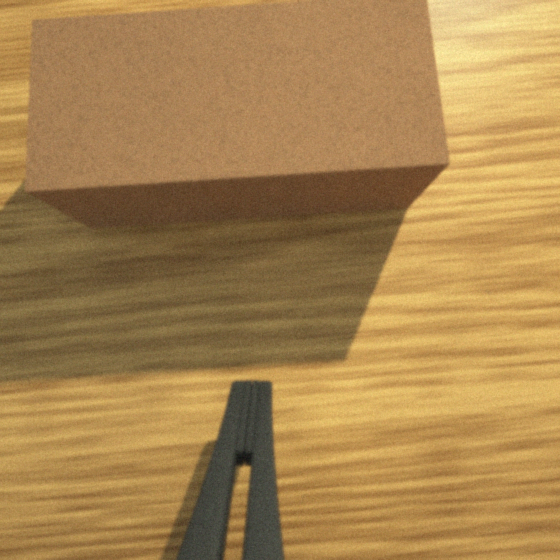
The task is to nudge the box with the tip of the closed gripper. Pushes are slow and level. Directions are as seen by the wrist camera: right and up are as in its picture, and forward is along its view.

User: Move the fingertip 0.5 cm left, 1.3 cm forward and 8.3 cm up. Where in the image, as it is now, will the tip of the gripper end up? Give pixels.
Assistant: [241, 127]

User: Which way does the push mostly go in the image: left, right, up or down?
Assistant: up

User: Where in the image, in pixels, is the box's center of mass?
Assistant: [240, 123]

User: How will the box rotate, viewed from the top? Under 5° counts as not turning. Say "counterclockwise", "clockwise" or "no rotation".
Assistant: no rotation
